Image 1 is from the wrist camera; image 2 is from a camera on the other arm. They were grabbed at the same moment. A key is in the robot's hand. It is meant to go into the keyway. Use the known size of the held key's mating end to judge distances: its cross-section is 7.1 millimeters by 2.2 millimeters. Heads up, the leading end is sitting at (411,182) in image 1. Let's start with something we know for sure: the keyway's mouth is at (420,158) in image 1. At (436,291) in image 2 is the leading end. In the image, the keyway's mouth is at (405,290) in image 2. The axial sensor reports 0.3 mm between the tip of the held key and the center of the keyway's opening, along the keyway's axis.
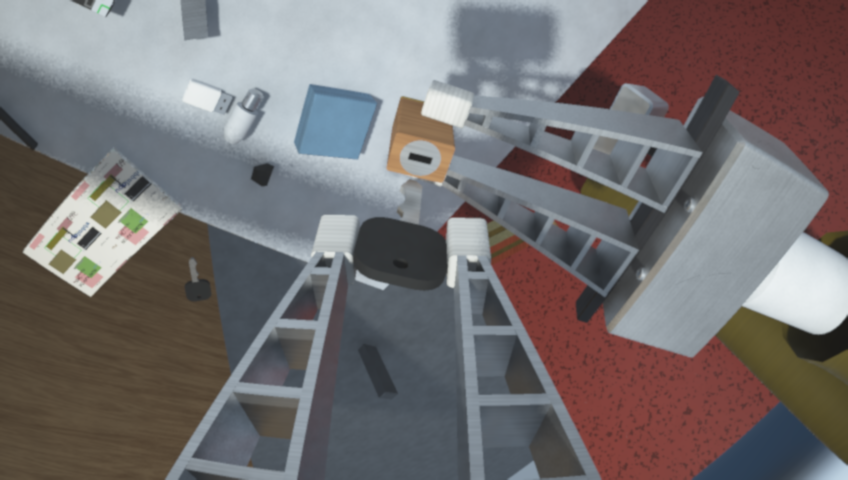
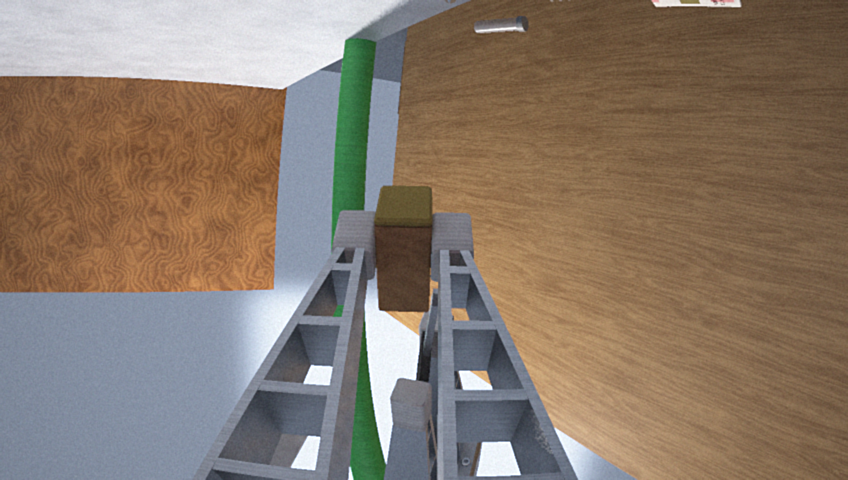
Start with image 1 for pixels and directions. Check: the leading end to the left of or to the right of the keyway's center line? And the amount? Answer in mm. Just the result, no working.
Left, 2.5 mm
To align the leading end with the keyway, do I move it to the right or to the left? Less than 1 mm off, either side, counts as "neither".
Right
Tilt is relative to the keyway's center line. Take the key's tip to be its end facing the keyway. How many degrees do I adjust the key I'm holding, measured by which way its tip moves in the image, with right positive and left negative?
-2°
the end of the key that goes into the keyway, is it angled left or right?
right
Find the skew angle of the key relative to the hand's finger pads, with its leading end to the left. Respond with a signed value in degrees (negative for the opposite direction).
-2
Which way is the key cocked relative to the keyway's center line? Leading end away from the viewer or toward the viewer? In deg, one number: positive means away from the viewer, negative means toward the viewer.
6
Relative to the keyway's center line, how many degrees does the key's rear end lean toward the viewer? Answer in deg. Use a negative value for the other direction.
6
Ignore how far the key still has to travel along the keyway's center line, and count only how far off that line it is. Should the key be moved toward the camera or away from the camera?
toward the camera
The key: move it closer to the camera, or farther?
Closer
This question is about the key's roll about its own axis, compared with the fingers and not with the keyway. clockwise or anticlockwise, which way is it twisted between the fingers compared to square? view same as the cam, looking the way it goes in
clockwise
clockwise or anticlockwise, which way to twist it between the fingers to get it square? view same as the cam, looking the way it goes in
anticlockwise
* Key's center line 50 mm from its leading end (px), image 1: (397,279)
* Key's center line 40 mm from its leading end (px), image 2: (422,371)
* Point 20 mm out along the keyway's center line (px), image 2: (405,337)
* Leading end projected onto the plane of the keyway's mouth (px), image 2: (436,290)
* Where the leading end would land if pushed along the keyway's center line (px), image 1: (411,182)
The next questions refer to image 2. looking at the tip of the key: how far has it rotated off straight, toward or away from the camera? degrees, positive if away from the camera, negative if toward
-4°
